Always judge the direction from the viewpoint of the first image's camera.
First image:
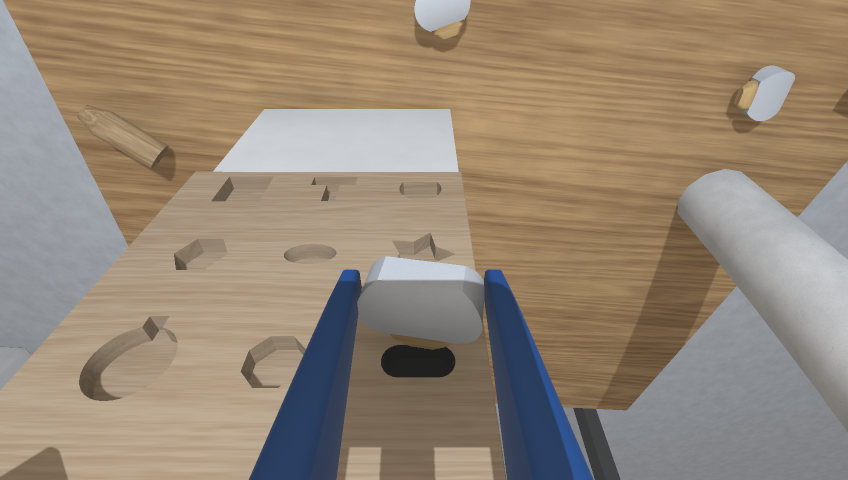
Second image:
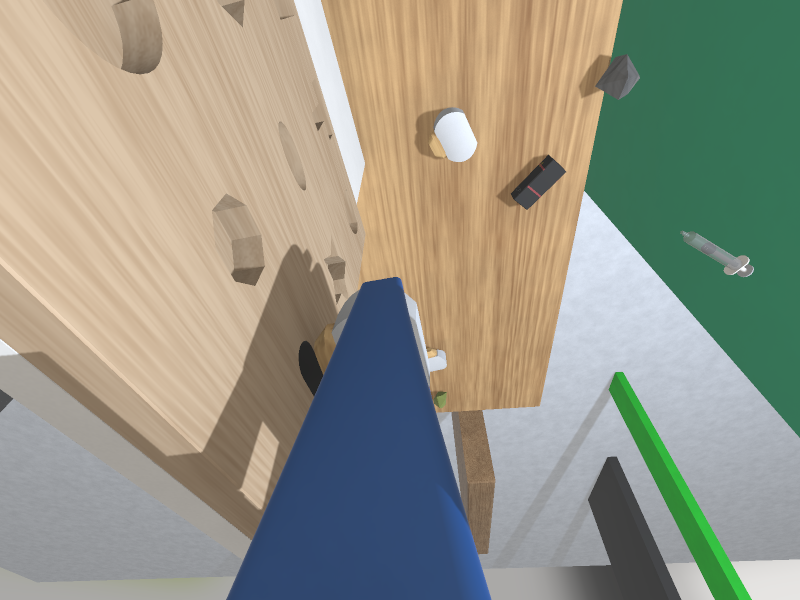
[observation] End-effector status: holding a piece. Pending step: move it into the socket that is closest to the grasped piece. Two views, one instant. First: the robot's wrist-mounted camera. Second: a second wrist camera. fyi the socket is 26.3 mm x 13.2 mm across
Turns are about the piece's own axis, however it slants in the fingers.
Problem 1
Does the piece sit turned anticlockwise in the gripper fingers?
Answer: No
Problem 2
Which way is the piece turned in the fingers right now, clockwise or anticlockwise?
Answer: Clockwise
